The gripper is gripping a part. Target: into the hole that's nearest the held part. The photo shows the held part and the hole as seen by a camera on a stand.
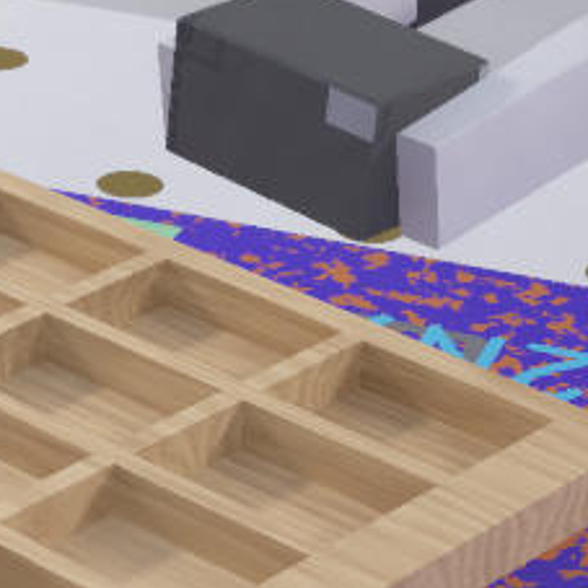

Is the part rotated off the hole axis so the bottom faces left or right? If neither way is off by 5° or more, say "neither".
neither

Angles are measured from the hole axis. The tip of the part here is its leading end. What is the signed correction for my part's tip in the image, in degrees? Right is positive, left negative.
3°

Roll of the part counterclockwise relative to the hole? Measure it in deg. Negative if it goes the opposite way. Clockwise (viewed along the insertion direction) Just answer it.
-1

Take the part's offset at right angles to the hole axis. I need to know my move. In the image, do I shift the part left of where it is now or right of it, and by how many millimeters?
Left of it, 2.3 mm
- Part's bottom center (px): [317, 174]
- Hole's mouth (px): [284, 470]
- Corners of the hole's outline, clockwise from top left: [132, 454], [243, 399], [437, 485], [328, 546]
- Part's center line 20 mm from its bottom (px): [331, 52]
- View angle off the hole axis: 61°
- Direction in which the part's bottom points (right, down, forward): [-0.06, 0.88, 0.47]
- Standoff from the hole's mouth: 50.4 mm
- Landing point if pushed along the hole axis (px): [298, 469]
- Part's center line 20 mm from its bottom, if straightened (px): [324, 50]
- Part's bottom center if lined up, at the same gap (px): [301, 175]
